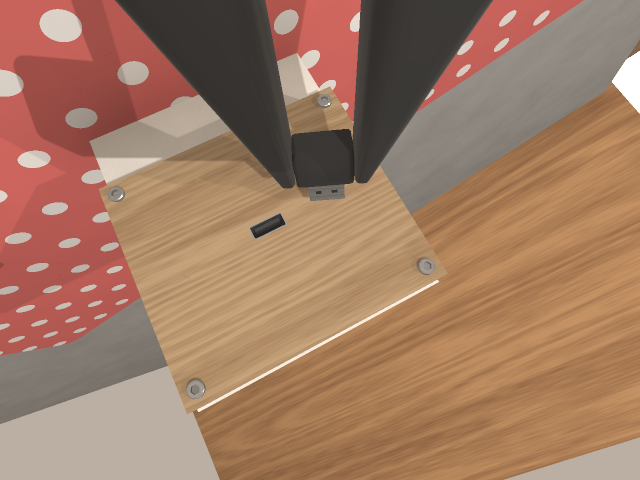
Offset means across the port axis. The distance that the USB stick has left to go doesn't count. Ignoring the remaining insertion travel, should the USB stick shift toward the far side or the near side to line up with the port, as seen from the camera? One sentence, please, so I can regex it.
It should shift toward the near side.

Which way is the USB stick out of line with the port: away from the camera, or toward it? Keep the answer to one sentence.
It is out of line away from the camera.

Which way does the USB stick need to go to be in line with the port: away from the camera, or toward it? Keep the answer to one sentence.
It needs to go toward the camera.

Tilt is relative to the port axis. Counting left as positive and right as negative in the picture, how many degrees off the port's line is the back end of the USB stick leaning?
4°

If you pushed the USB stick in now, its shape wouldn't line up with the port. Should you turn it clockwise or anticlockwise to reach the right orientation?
Turn it anticlockwise.

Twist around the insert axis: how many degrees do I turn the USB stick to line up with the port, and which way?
25°, counterclockwise

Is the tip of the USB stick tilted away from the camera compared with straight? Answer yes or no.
no

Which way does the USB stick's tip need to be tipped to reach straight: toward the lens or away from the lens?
Away from the lens, by 7°.

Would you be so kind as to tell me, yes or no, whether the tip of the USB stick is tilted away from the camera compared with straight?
No

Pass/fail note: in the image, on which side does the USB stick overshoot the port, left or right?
Right

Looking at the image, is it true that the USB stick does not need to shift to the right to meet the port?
Yes

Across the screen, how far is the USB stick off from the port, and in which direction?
22.1 mm to the right
